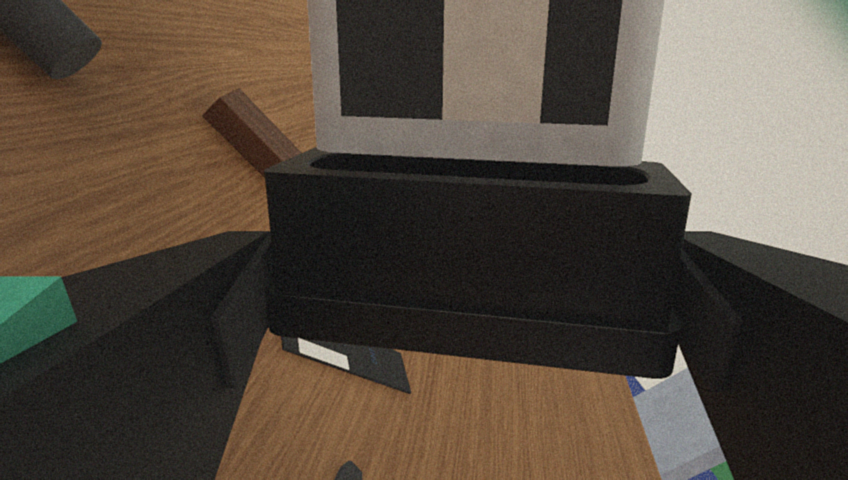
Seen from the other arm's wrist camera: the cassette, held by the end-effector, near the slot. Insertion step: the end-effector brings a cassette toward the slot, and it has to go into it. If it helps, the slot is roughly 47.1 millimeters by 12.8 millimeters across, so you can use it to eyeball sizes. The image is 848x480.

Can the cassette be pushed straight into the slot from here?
Yes. It's lined up and straight, so slide it straight in.

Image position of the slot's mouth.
(472, 166)

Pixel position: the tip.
(472, 152)

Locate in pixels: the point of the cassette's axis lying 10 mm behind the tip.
(475, 77)

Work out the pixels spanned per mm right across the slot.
7.1

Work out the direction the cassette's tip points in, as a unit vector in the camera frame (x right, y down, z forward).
[-0.01, 0.94, 0.34]

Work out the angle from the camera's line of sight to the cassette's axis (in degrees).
79.4

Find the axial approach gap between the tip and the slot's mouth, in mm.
2

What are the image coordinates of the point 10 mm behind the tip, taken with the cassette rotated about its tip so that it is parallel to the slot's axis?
(475, 77)

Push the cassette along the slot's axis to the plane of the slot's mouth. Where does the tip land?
(472, 166)
